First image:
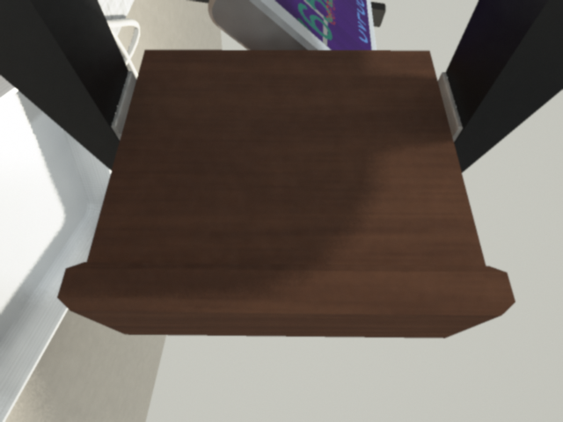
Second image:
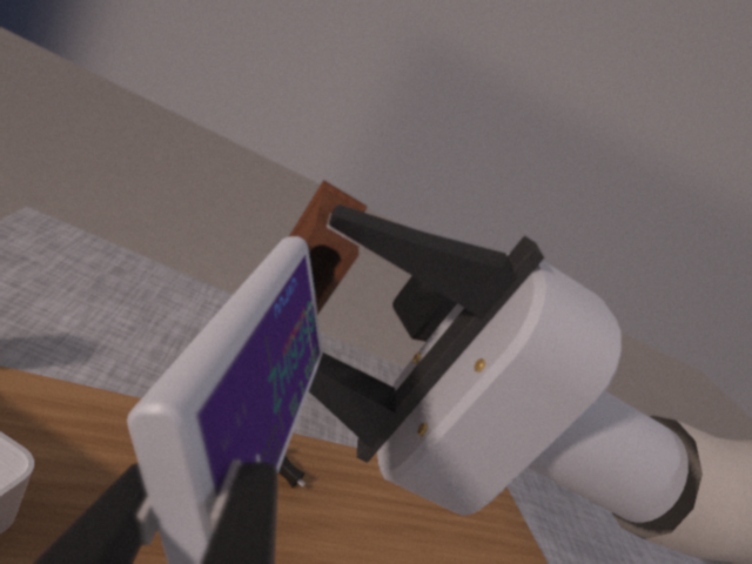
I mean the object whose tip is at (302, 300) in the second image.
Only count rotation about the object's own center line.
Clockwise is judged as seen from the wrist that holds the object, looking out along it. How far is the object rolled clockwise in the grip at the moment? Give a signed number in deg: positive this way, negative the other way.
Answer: -6
